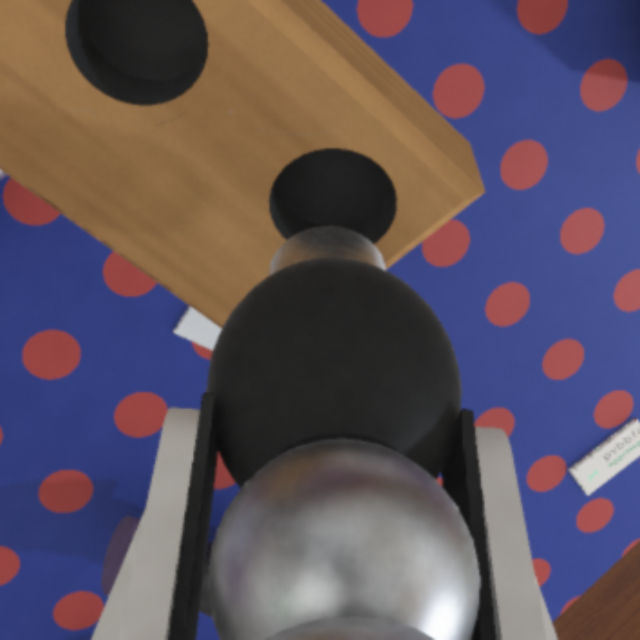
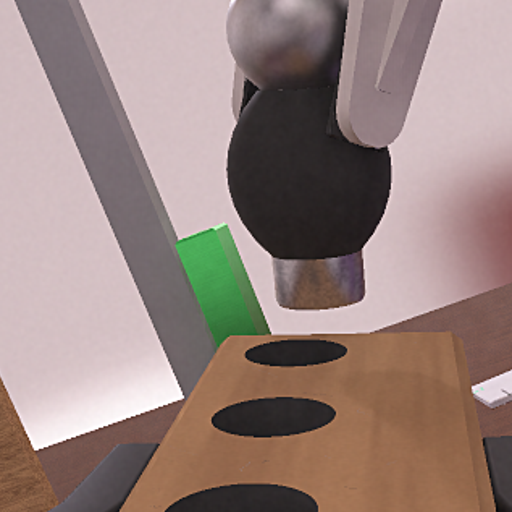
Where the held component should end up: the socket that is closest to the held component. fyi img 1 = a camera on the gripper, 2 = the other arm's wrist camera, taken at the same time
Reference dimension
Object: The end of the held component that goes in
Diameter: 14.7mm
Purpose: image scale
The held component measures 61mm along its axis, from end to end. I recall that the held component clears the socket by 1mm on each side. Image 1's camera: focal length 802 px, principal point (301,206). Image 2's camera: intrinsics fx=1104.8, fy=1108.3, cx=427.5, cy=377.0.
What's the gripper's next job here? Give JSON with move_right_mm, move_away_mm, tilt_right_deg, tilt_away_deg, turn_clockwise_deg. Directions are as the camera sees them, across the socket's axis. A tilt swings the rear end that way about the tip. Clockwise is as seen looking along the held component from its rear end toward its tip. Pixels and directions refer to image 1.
{"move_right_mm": 0.7, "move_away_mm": -5.2, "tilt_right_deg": -2, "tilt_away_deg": 2, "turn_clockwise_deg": 0}
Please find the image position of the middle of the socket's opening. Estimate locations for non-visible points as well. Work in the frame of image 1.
(332,205)
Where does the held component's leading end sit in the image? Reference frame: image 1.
(327,273)
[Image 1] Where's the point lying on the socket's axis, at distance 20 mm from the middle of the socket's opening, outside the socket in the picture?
(333,301)
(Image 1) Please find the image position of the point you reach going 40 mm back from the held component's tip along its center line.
(341,549)
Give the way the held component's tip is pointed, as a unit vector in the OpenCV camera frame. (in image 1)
[0.00, -0.50, 0.87]
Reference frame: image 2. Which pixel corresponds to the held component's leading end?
(321,300)
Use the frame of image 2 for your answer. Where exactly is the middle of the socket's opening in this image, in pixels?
(296,352)
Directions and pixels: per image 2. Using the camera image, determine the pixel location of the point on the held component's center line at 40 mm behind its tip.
(298,46)
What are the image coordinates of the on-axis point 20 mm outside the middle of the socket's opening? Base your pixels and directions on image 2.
(290,230)
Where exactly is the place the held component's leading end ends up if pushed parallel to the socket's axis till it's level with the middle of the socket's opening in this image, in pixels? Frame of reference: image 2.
(323,346)
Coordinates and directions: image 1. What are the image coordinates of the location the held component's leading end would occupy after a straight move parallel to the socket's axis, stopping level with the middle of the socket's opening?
(327,238)
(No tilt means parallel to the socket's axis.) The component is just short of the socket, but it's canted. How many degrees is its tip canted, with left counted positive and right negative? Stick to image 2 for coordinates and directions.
-2.7°
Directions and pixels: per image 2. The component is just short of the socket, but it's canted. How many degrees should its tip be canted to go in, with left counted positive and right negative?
+2.7°
